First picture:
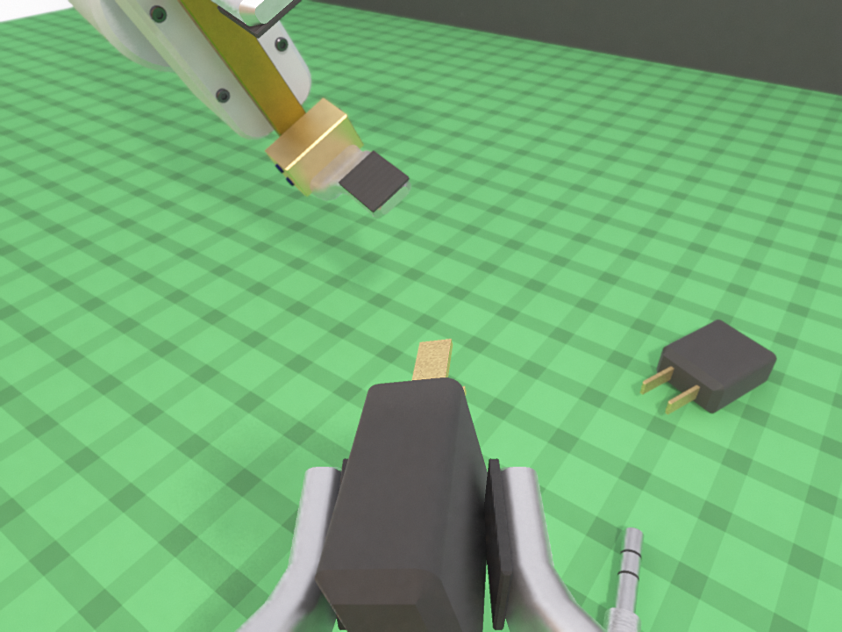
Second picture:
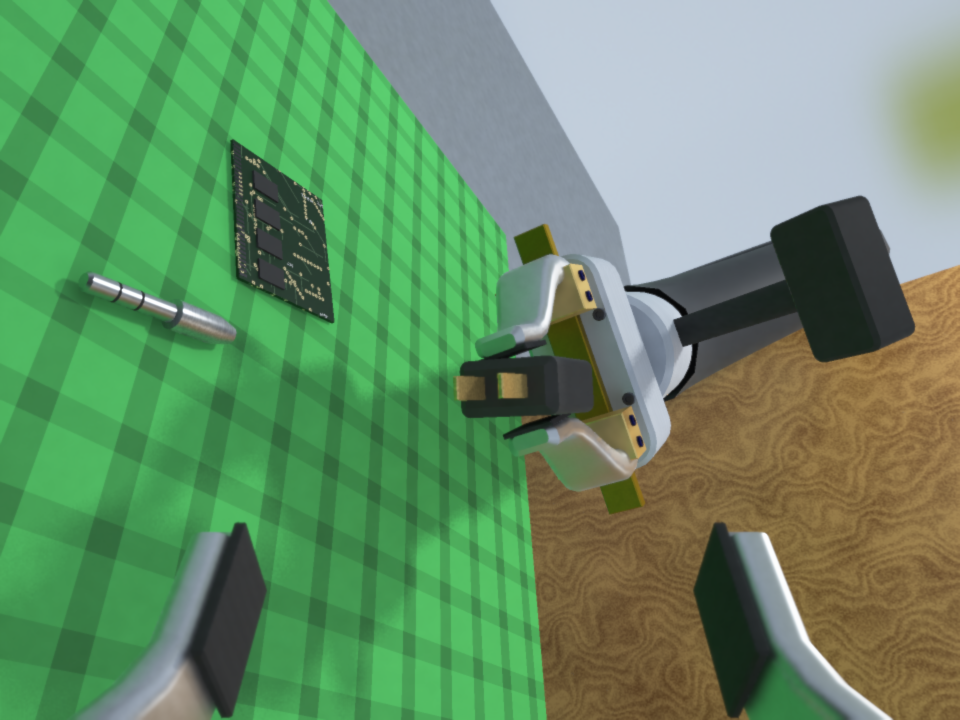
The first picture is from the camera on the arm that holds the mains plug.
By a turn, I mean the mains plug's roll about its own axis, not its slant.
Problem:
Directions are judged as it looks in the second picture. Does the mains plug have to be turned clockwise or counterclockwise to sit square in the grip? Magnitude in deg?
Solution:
Counterclockwise, 14.4°
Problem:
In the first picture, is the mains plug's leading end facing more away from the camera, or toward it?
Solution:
Away
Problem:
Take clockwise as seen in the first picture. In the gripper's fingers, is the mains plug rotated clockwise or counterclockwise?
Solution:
Counterclockwise
